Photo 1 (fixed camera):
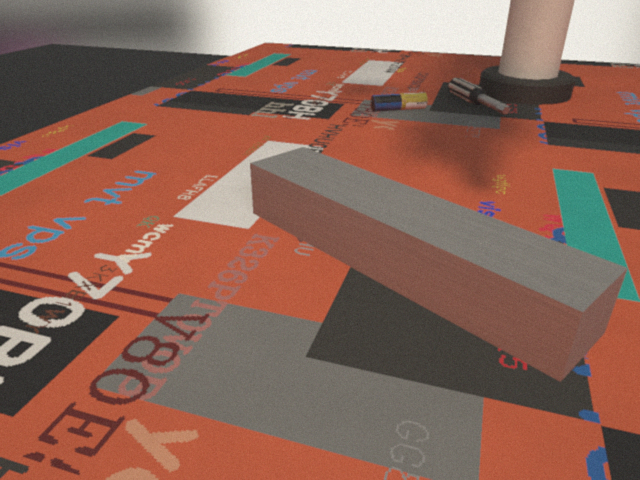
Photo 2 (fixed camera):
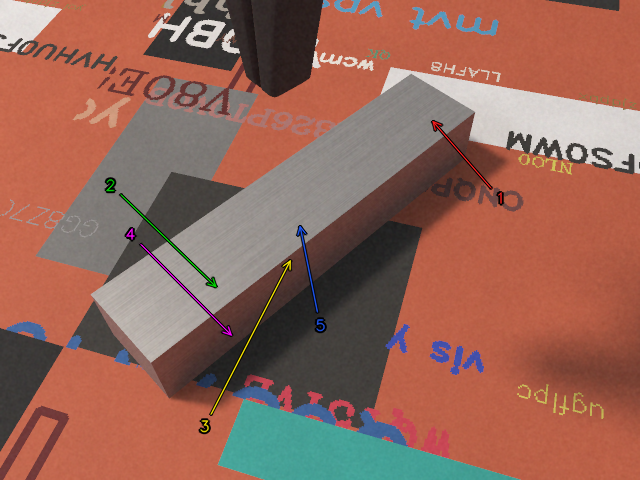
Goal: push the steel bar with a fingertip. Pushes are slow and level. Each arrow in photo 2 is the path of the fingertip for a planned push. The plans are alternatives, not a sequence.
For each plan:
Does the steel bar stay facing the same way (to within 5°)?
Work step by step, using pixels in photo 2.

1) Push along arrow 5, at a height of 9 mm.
Center of mass: (304, 216)
Path: (317, 312) to (300, 226)
Looking along the push, its line passes 2 mm left of the center of mass.
The fingertip meets that side 34° from head-on, so it slides along it, and the force ends up left of the center of mass.
That turns it clockwise.
Answer: No

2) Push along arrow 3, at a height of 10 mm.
Center of mass: (304, 216)
Path: (211, 414) to (290, 260)
Looking along the push, its line passes 2 mm right of the center of mass.
The fingertip meets that side 66° from head-on, so it slides along it, and the force ends up left of the center of mass.
That turns it clockwise.
Answer: No
